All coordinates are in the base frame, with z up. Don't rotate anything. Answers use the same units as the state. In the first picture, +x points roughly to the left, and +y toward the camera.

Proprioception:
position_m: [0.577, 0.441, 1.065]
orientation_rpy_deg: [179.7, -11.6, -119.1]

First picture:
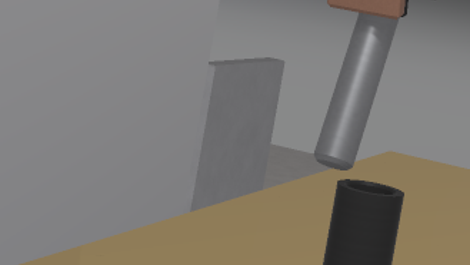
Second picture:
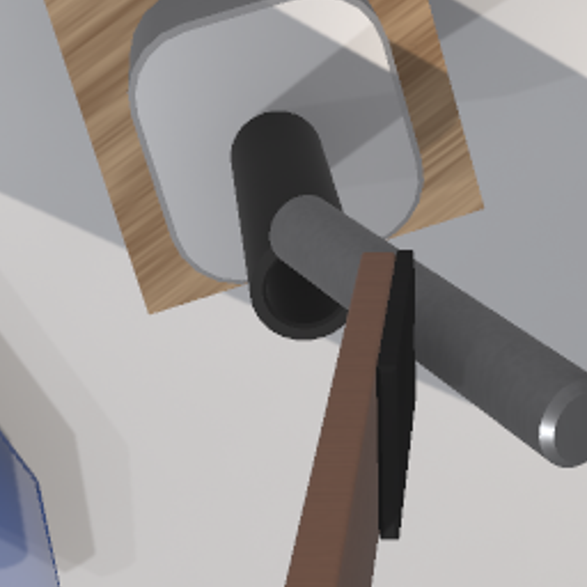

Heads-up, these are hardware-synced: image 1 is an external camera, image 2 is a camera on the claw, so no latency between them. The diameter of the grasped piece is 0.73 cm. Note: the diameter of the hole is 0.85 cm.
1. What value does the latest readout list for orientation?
[179.7, -11.6, -119.1]

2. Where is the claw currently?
[0.577, 0.441, 1.065]

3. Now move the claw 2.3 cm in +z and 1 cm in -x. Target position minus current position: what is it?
[-0.010, 0.000, 0.023]
